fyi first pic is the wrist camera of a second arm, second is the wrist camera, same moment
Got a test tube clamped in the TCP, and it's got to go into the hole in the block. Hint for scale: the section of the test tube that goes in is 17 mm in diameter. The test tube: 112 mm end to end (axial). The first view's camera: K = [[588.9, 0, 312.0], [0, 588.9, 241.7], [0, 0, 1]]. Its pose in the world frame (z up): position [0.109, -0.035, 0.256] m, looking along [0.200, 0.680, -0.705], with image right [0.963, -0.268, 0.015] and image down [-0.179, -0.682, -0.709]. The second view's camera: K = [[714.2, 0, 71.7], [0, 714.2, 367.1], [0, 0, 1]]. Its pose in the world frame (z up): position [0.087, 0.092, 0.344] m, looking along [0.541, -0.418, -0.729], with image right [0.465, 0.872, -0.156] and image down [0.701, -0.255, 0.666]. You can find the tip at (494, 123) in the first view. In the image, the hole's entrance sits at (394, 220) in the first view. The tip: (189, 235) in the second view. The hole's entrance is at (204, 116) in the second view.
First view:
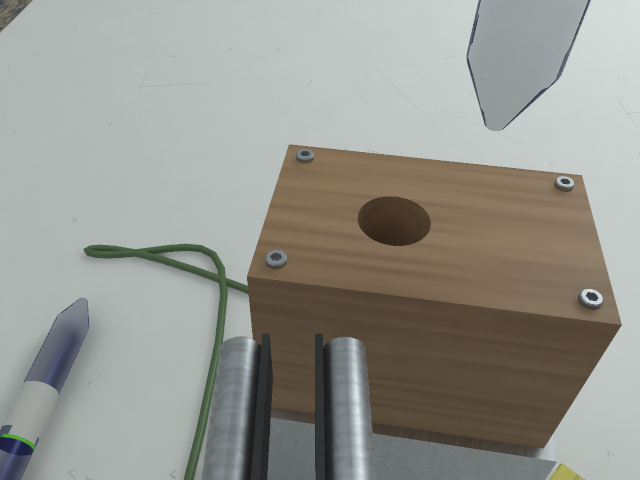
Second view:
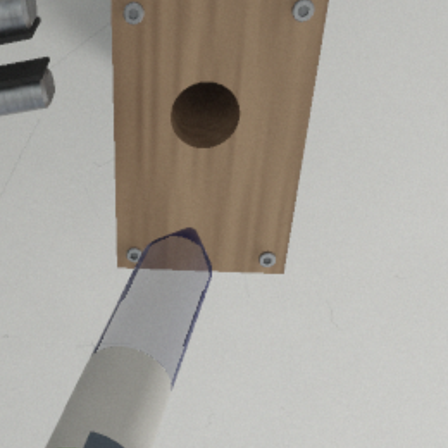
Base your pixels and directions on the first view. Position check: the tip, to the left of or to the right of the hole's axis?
right

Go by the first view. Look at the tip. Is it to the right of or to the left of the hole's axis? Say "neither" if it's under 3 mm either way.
right

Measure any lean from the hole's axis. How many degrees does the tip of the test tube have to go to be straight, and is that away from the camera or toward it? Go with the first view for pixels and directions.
10.2°, toward the camera

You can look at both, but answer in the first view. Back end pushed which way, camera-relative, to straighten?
Away from the camera.
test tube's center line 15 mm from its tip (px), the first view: (513, 61)
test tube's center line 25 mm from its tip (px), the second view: (165, 292)
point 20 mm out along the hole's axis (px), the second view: (203, 150)
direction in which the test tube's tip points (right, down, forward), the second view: [0.33, -0.64, 0.70]
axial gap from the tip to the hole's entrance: 0.031 m
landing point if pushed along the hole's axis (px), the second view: (193, 175)
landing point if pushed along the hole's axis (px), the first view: (464, 234)

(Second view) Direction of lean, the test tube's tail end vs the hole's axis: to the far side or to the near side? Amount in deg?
0.8° to the near side

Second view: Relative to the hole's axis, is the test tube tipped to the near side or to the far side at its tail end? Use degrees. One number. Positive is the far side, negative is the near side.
-0.8
